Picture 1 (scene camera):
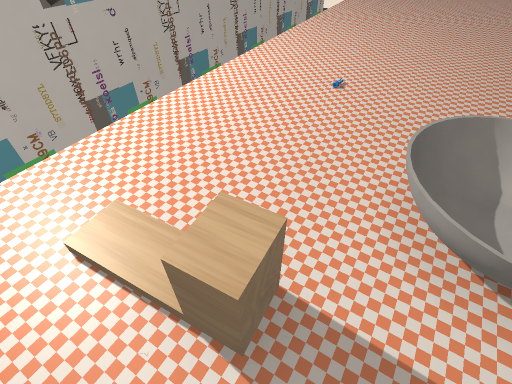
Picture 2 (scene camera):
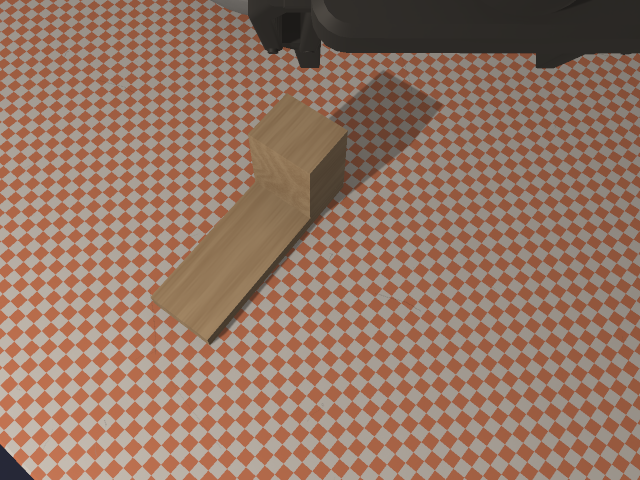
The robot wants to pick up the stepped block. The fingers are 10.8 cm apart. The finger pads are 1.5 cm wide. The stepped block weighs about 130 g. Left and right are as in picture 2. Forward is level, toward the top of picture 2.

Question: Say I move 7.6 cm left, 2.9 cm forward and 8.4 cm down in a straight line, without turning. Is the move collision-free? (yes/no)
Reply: yes
